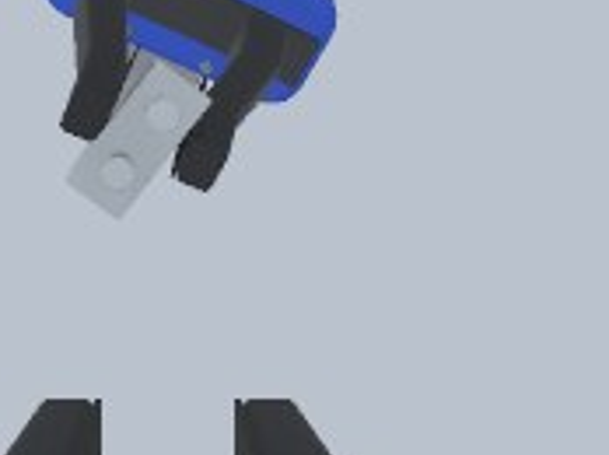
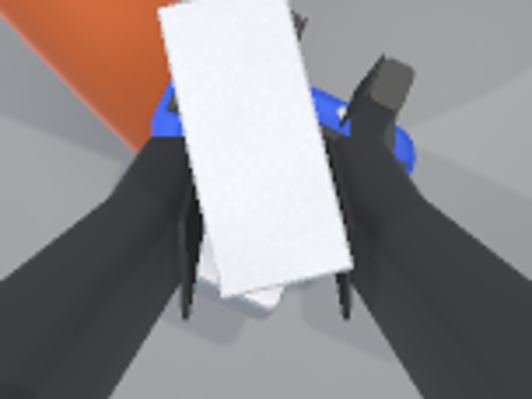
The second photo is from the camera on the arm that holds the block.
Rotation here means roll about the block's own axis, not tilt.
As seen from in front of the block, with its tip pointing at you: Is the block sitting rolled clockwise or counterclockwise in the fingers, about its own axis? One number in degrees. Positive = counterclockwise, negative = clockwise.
-13

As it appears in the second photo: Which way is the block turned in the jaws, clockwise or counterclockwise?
Counterclockwise

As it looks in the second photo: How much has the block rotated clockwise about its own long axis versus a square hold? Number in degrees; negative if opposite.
-13

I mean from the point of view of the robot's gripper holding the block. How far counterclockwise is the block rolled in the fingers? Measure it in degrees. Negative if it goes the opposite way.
13
